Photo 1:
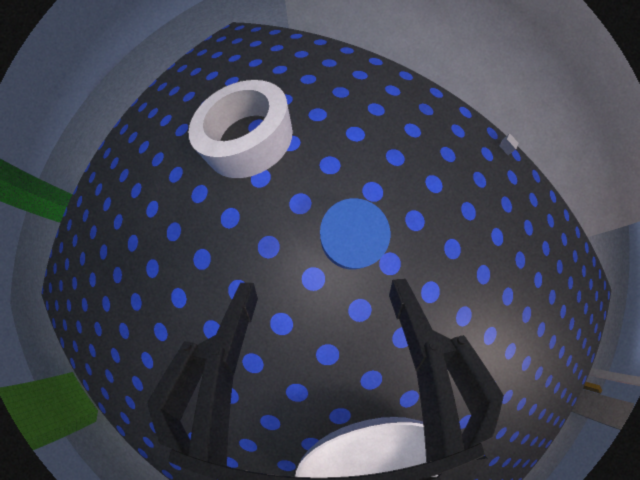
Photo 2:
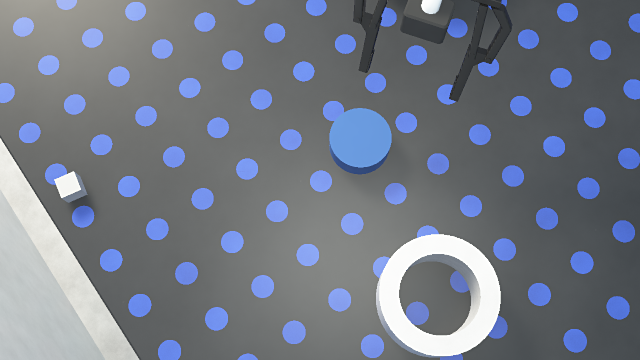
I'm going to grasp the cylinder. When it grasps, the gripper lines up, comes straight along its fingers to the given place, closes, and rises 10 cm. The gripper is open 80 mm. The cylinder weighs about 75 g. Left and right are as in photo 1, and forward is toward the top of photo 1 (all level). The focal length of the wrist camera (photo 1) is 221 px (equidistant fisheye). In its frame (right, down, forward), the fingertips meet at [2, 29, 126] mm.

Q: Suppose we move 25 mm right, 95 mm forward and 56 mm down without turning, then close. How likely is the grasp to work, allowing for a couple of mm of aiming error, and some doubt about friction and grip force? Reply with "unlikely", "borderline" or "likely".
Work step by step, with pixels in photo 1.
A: Open fingertips: [306, 182] and [391, 181]
Their height above the table: 30 mm
Way in: clear.
Between the pads: nothing. They close 8 mm to the side of it.
Answer: unlikely

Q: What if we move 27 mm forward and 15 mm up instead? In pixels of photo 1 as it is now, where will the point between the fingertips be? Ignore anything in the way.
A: [323, 240]

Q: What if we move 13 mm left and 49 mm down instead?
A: [306, 287]
